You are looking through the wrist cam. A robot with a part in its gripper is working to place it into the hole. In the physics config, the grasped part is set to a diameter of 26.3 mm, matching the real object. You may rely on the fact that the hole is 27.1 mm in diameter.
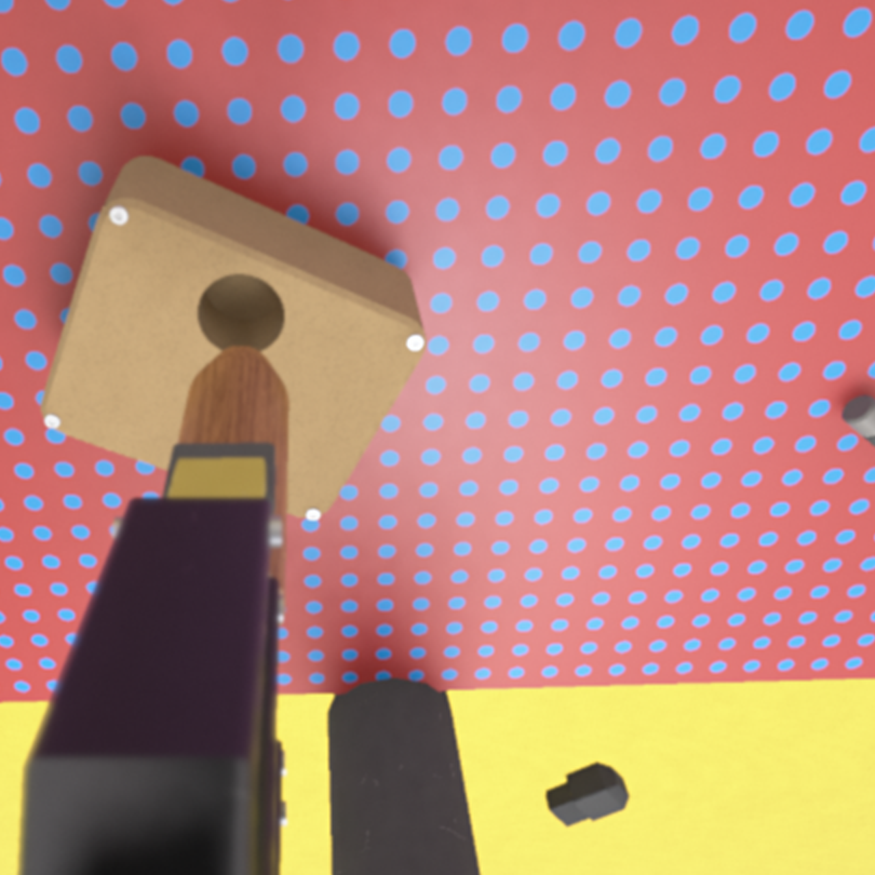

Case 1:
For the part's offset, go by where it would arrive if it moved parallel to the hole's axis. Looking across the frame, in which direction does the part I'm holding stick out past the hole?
To the right.
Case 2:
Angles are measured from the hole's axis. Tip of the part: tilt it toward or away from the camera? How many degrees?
Toward, 2°
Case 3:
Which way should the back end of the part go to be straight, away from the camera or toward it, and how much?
Away from the camera, 2 degrees.
